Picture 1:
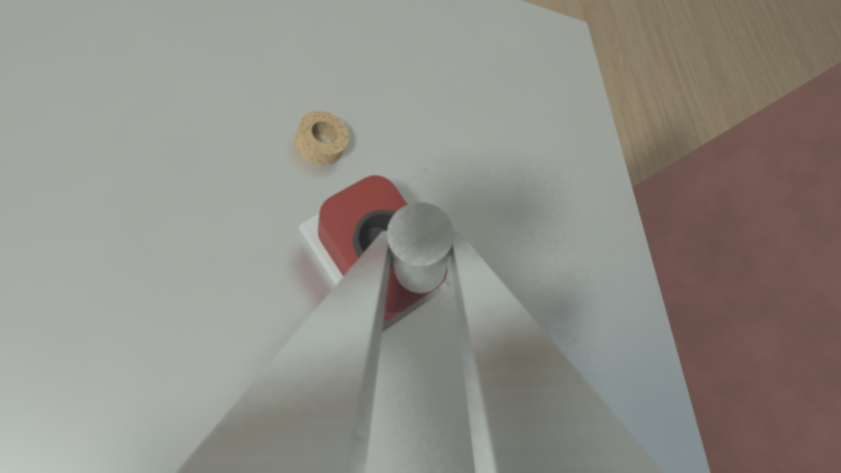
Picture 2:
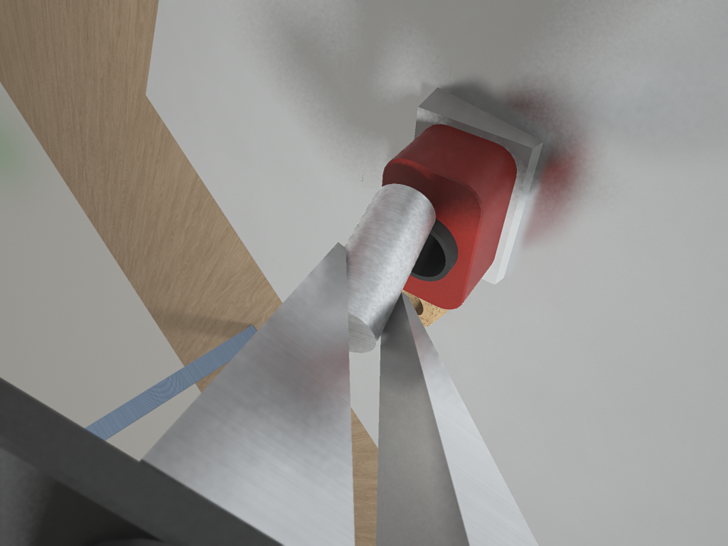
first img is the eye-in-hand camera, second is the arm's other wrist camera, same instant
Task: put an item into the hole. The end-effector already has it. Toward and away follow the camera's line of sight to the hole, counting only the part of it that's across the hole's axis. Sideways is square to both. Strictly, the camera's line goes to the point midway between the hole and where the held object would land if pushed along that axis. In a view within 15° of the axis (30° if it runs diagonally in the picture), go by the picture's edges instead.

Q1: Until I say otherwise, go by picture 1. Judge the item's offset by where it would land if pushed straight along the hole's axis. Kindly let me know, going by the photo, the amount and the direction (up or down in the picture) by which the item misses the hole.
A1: Down, 13 mm
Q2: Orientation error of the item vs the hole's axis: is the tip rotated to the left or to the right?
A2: right
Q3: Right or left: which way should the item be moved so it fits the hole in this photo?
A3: left
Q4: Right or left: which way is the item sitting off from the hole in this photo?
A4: right
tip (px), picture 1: (420, 267)
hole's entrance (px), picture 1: (383, 237)
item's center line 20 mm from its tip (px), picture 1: (420, 255)
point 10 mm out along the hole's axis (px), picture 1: (387, 231)
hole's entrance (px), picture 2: (417, 251)
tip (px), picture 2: (404, 209)
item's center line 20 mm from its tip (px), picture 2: (380, 254)
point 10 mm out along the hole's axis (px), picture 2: (402, 268)
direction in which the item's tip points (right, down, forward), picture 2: [0.39, -0.73, 0.56]
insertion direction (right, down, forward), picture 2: [0.55, -0.58, 0.60]
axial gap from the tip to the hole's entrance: 4 mm
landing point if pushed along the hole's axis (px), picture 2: (411, 202)
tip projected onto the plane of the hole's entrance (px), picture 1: (418, 269)
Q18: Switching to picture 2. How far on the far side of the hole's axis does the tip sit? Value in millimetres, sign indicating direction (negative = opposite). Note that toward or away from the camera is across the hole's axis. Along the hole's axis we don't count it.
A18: -15
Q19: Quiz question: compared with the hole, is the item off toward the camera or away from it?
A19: Toward it
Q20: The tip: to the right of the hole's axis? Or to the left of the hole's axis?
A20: left
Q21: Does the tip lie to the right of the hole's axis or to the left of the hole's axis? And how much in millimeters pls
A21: left, 13 mm
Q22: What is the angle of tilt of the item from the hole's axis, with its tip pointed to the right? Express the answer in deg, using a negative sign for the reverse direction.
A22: -13
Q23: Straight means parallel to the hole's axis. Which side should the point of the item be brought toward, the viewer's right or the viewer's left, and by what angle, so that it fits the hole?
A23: The viewer's right, 13°
